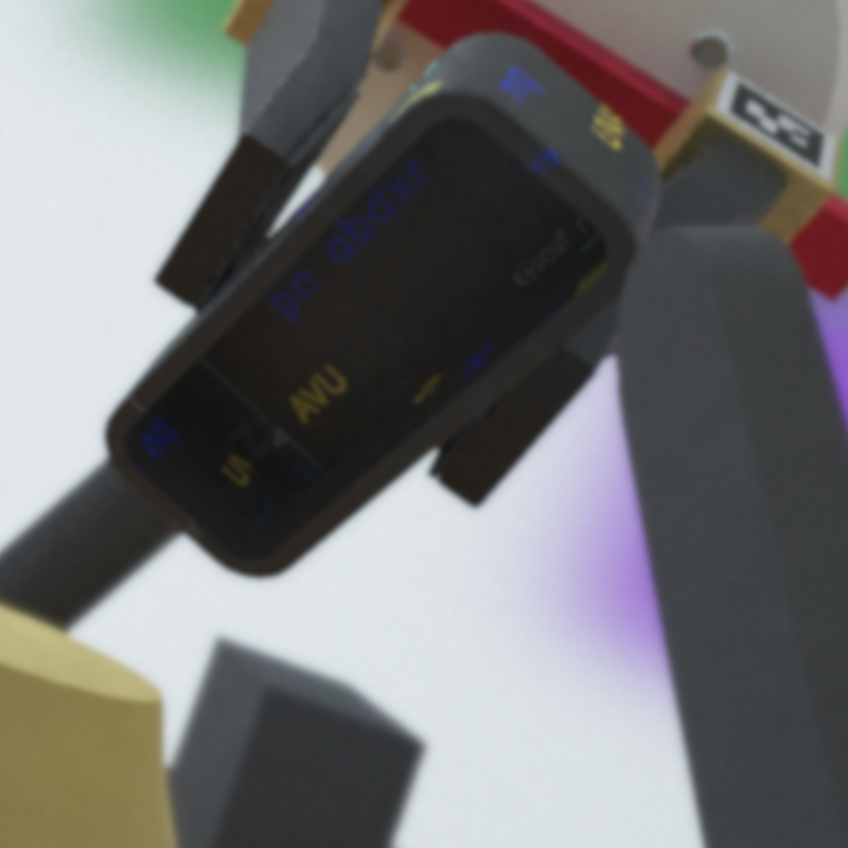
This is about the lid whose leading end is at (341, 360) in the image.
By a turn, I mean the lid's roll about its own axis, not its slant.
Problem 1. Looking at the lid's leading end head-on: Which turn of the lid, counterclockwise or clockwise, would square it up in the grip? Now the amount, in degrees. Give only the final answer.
Counterclockwise, 9 degrees

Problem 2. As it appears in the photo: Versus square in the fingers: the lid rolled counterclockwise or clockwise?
Clockwise
